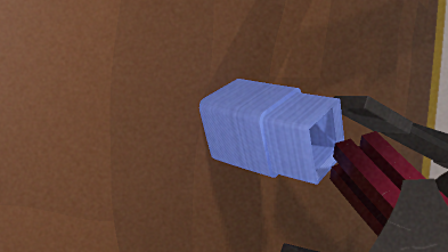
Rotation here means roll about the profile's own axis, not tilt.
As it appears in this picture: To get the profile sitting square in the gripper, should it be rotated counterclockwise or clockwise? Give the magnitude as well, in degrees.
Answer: 8° counterclockwise
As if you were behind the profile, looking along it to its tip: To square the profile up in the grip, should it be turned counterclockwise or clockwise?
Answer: Counterclockwise
